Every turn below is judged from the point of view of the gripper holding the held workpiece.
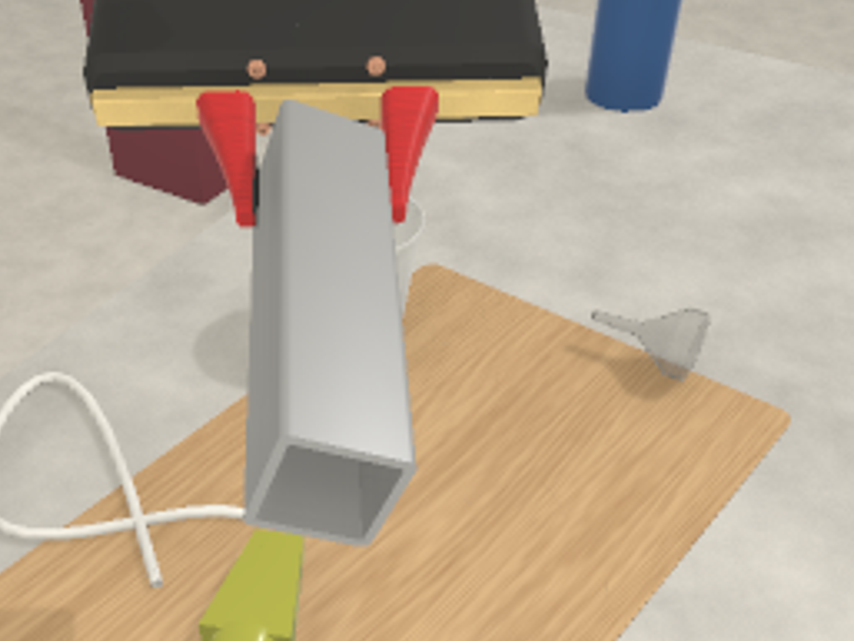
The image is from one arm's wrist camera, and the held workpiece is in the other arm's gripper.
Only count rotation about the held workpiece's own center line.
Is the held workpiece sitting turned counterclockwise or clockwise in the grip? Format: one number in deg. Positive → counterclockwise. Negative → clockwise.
+21

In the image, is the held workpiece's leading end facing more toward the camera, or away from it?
Toward
